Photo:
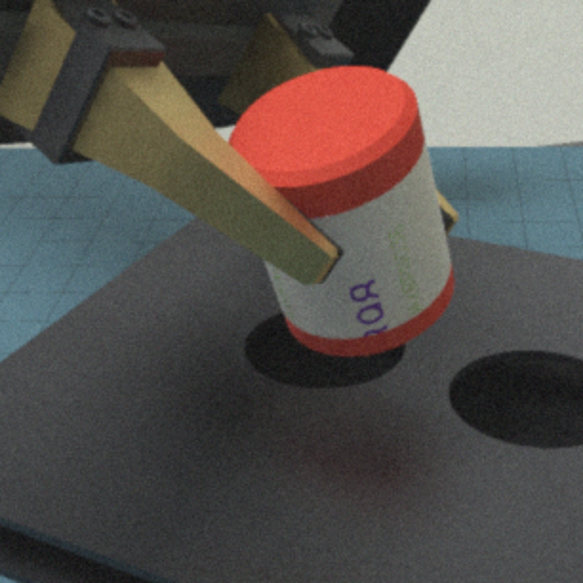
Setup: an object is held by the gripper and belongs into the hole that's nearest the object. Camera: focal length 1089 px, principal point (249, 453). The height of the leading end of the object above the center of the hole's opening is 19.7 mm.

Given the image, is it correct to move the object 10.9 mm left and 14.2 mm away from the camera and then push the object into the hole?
Not yet. Swing the object's tail end 13 degrees right and 12 degrees away from the camera, pivoting on its lower end. Then make that move, and slide it straight in.
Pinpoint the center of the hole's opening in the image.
(324, 344)
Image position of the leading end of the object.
(370, 301)
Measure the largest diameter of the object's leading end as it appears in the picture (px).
154 px
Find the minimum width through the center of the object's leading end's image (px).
98 px
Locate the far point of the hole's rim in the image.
(325, 305)
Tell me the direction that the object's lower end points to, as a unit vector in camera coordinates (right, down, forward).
[0.29, 0.64, 0.71]
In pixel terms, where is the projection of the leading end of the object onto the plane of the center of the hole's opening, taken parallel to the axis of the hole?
(369, 375)
